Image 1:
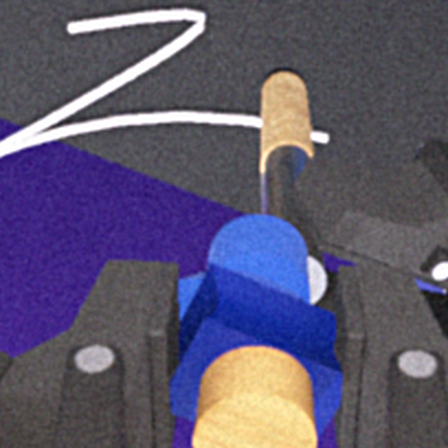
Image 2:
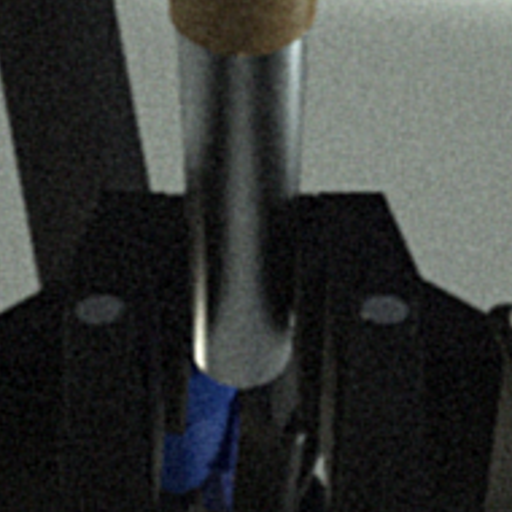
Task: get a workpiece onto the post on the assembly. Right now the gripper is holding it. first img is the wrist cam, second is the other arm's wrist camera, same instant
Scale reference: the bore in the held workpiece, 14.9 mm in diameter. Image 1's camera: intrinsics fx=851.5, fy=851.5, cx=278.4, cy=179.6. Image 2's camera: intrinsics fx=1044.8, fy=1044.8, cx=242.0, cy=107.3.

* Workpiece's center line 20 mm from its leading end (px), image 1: [257, 318]
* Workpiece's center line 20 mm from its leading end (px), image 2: [187, 392]
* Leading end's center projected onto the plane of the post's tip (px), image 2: [178, 263]
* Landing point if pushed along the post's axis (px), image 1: [259, 215]
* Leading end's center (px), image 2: [182, 327]
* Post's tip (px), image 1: [293, 281]
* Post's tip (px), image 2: [242, 344]
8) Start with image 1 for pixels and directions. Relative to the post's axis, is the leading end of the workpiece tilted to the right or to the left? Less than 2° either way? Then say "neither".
neither
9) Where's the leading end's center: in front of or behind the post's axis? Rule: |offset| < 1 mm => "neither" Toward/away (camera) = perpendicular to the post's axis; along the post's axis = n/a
In front
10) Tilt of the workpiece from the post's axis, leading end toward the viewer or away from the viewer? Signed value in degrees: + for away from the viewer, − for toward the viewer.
0
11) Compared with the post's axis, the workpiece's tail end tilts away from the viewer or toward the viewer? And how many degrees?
0°
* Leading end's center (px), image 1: [258, 257]
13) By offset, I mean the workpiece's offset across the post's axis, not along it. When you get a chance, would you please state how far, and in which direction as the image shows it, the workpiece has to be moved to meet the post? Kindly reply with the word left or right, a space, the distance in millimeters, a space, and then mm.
right 6.9 mm
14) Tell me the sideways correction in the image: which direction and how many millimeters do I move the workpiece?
Right, 6.9 mm
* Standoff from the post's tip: 16.9 mm
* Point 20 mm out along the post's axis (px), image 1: [296, 337]
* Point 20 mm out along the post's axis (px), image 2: [242, 417]
